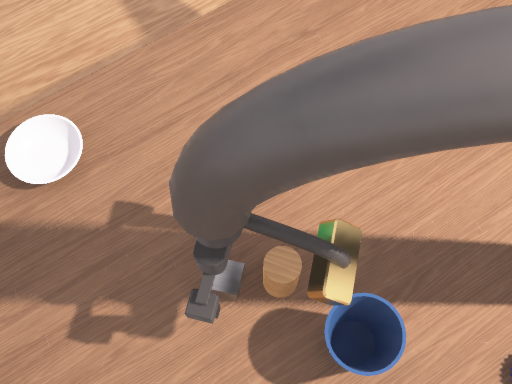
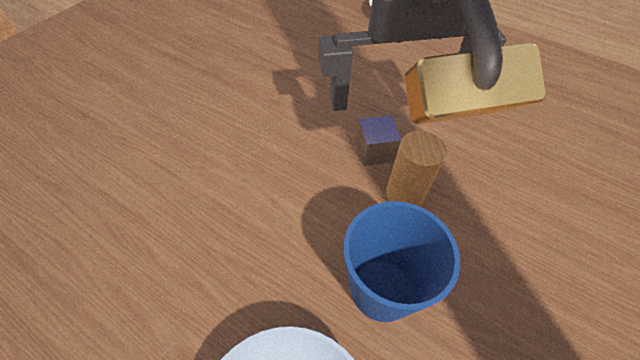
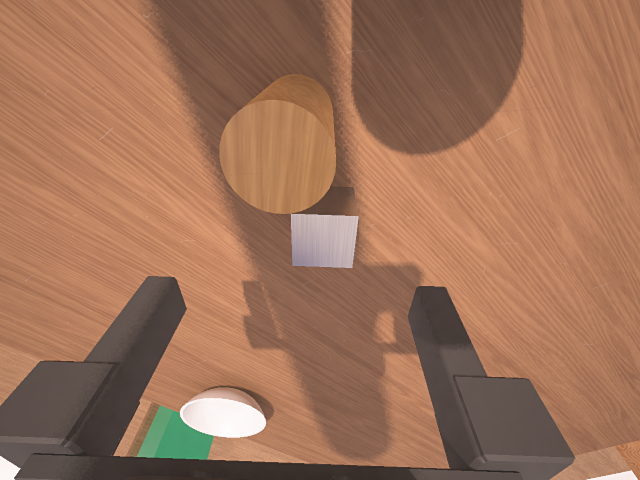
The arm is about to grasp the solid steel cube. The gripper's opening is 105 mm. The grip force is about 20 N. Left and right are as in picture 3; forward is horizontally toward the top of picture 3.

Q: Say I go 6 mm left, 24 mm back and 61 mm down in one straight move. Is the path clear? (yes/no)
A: yes
